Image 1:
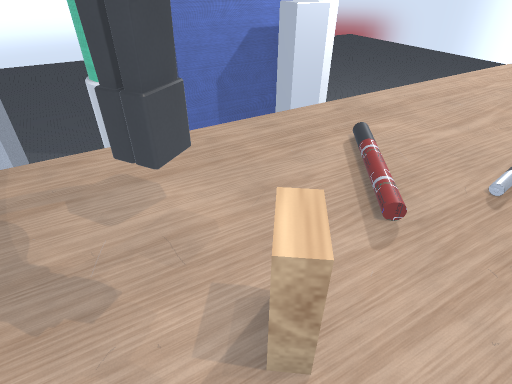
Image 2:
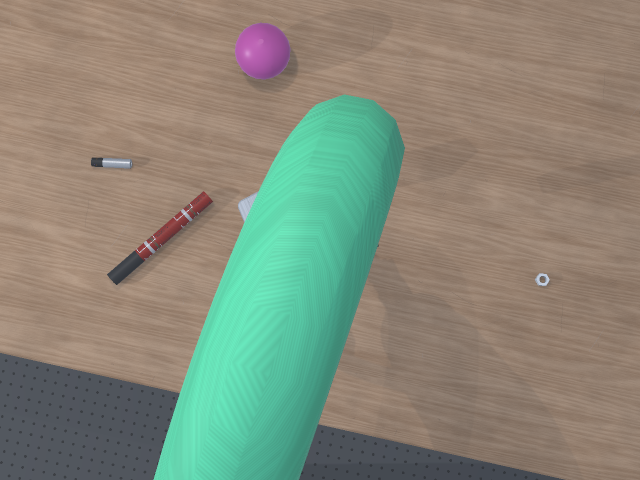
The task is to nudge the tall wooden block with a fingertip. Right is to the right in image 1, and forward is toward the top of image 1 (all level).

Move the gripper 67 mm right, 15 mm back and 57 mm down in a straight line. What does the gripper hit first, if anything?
The tall wooden block
